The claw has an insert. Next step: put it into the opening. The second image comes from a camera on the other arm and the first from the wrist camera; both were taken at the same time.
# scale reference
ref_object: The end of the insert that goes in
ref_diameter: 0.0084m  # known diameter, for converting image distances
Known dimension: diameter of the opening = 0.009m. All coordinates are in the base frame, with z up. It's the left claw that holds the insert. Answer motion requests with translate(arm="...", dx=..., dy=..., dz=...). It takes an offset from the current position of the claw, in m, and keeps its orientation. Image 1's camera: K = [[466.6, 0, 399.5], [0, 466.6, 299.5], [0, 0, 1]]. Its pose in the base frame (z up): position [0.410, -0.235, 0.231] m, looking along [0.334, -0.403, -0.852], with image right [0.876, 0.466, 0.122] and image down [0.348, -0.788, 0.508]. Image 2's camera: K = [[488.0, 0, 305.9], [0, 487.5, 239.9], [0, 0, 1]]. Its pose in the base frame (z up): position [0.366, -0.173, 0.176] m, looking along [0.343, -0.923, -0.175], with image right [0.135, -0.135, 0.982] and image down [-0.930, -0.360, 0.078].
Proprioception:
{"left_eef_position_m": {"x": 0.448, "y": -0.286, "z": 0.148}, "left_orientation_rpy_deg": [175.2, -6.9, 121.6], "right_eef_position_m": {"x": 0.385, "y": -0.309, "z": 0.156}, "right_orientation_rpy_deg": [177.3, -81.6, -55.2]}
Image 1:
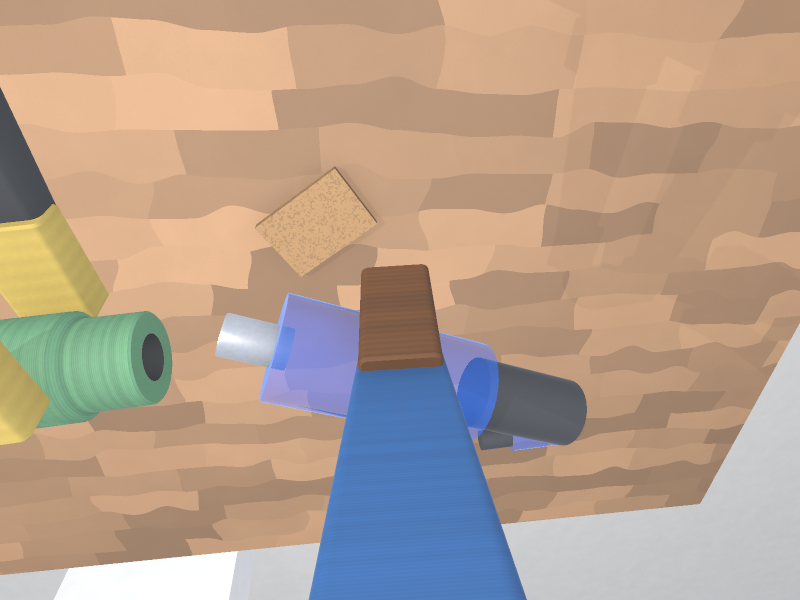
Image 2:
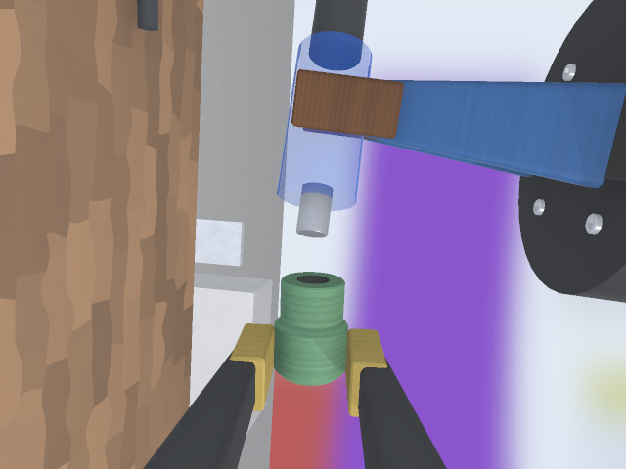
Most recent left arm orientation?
[175.2, -6.9, 121.6]
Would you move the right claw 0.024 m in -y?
translate(arm="right", dx=0.000, dy=-0.024, dz=0.000)
